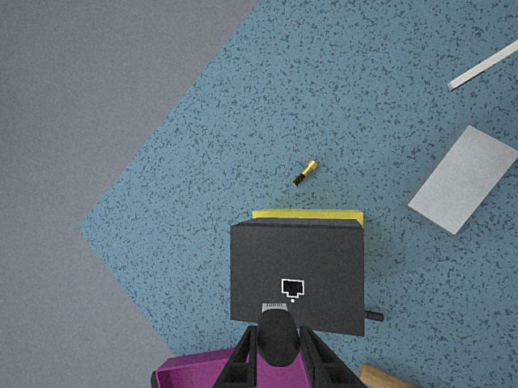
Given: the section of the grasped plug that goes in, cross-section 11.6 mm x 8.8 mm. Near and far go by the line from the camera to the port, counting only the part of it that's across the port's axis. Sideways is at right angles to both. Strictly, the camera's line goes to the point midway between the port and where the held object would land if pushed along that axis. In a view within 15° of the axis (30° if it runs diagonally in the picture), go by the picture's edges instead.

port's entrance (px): (292, 286)
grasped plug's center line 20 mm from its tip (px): (276, 329)
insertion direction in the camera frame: [0.27, 0.01, 0.96]
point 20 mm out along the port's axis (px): (287, 298)
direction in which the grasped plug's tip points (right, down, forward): [0.00, 0.02, 1.00]
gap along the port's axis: 37.0 mm
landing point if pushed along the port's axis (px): (286, 286)
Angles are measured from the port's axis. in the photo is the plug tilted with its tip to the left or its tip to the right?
left
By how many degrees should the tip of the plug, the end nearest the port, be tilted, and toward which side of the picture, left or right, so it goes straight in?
14° to the right
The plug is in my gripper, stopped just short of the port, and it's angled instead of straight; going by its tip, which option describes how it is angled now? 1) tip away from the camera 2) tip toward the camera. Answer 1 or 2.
1
